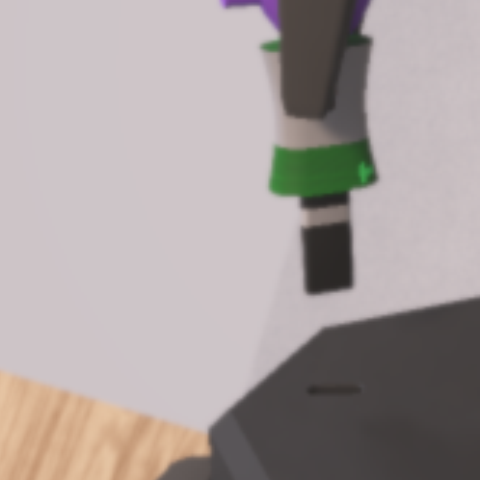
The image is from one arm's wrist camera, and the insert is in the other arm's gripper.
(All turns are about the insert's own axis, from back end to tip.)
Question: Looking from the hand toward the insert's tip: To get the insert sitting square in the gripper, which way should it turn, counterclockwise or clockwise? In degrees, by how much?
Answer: Clockwise, 22°

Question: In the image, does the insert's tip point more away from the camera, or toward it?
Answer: Away

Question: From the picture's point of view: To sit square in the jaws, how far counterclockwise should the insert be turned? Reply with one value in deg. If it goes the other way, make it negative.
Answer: -22

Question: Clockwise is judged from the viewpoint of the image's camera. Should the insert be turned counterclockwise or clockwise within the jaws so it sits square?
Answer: Clockwise

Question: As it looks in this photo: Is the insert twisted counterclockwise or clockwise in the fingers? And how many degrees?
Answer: Counterclockwise, 22°
